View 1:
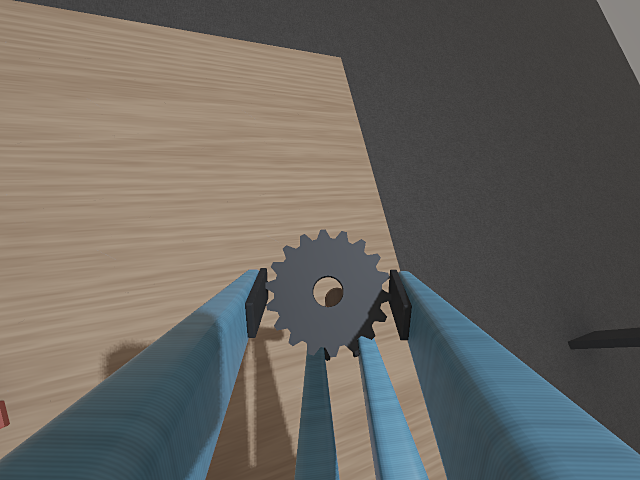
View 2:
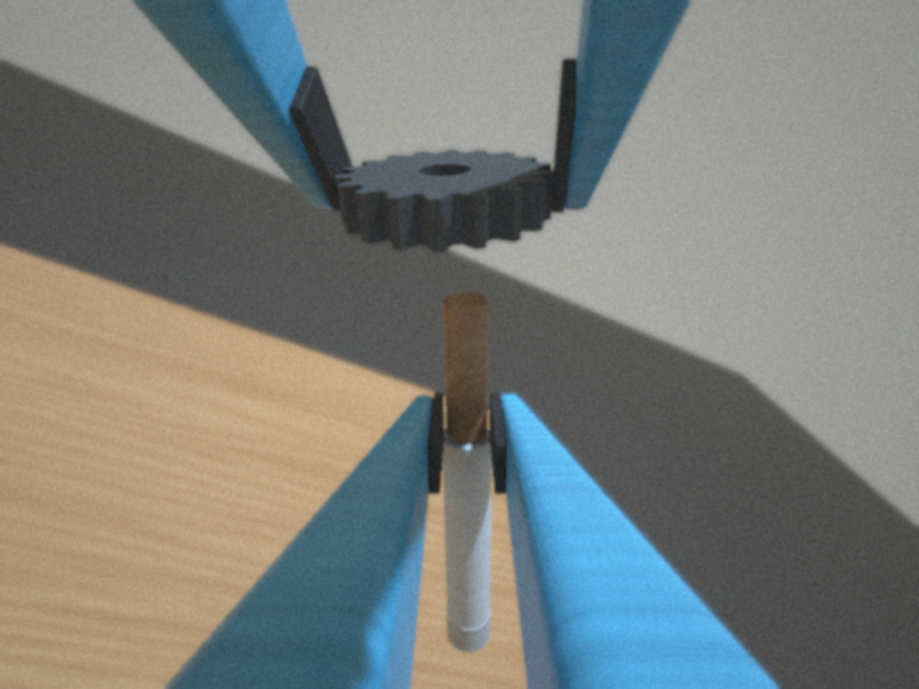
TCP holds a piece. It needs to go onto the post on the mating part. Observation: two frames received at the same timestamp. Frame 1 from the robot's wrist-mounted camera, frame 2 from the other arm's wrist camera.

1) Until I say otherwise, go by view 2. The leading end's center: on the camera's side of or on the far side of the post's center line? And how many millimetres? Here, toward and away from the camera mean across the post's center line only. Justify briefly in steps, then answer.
Leading end at [446, 215], post at [465, 297]
Gap along the axis ≈ 17.5 mm
Pushed straight on, it lands at [448, 297]
Its miss has a component of 0.5 px away from the camera
Scale that way ≈ 1.35 px/mm
Offset = 0.5 / 1.35 = 0.4 mm
=> 0.4 mm to the far side
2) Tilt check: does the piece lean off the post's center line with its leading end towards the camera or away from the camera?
Away
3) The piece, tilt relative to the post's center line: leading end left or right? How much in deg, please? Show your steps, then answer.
Leading end at [446, 215]
10 mm back along its center line: [444, 164]
If it were straight, that would be at [445, 163]
The difference has a component of 1.1 px left
At about 5.11 px/mm, that's 1.1 / 5.11 = 0.2 mm
Its tail end leans asin(0.2 / 10) = 1° that way, so its leading end points right
=> 1° right
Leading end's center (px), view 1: [328, 292]
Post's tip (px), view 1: [337, 299]
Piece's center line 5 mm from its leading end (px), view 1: [328, 291]
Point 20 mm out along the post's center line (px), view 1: [338, 290]
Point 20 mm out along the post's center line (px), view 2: [465, 202]
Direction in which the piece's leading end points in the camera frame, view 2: [0.03, 0.85, 0.52]
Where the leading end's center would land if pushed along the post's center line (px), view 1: [328, 299]
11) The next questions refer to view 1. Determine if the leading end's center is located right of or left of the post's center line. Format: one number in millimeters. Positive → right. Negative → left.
-3.7
